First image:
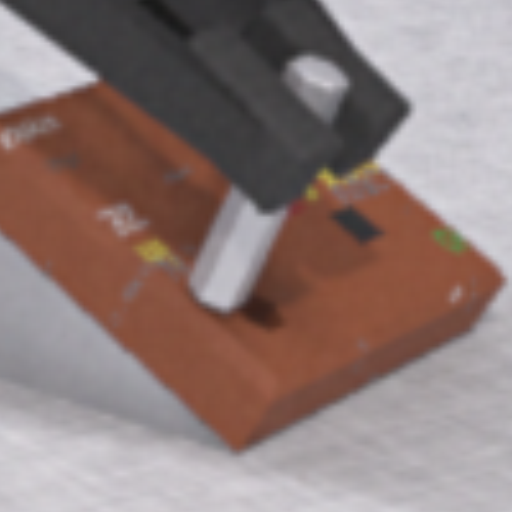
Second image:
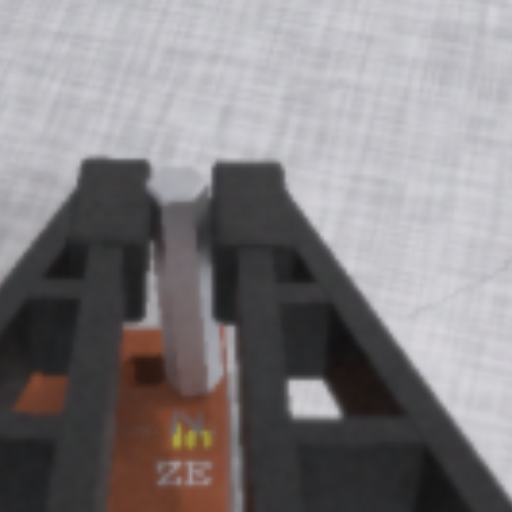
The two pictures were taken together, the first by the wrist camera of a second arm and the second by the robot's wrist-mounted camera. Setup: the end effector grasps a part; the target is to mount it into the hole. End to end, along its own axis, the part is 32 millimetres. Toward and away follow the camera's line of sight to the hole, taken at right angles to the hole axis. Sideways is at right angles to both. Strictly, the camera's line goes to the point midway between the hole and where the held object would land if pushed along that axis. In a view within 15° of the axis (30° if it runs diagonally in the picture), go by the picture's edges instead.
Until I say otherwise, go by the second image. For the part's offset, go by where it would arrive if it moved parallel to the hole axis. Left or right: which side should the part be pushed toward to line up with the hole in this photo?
left
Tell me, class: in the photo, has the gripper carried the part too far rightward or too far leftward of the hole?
It has carried it too far rightward.
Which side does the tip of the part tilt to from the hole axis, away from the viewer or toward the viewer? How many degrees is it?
7 degrees away
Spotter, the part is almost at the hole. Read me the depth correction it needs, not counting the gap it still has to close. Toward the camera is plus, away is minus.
-4 mm
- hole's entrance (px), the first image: (259, 310)
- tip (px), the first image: (214, 295)
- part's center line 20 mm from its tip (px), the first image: (280, 156)
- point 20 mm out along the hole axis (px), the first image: (342, 187)
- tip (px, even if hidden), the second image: (195, 378)
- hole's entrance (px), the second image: (145, 370)
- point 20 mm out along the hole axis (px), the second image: (131, 241)
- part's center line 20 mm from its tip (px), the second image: (183, 261)
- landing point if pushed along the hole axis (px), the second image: (195, 387)
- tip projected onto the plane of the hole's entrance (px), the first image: (208, 303)
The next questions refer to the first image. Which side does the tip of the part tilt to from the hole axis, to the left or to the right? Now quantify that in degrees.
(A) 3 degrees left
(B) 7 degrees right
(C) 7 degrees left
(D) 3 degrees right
B
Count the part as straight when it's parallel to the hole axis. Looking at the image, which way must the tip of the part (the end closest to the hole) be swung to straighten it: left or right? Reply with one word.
left
